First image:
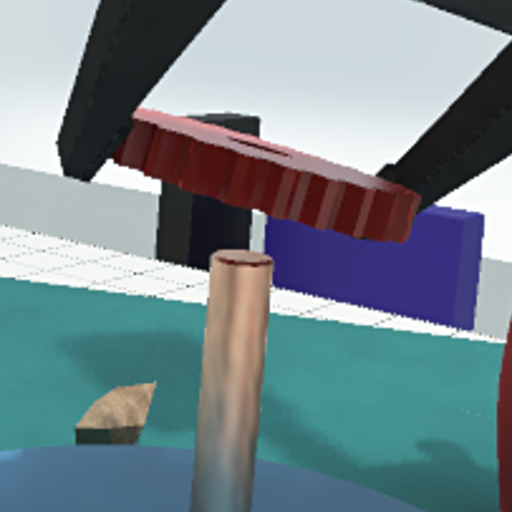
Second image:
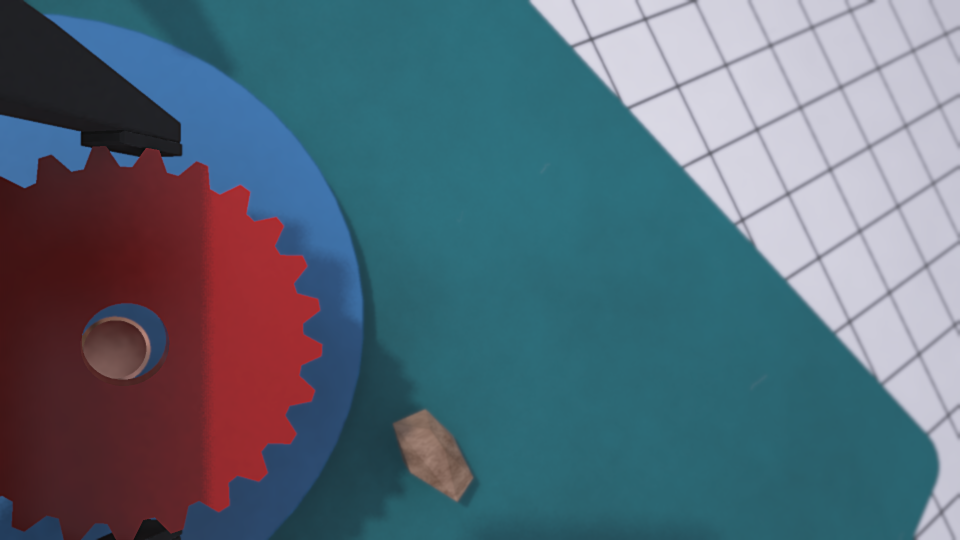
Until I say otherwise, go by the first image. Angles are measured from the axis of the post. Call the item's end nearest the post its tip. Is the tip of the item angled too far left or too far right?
Too far left

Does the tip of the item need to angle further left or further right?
Further right

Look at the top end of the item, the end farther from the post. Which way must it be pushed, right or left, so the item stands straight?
Left

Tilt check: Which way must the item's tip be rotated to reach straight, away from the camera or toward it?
The tip must be rotated 3° away from the camera.

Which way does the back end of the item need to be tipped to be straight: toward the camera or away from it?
The back end needs to be tipped toward the camera.

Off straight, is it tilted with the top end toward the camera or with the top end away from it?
Top away
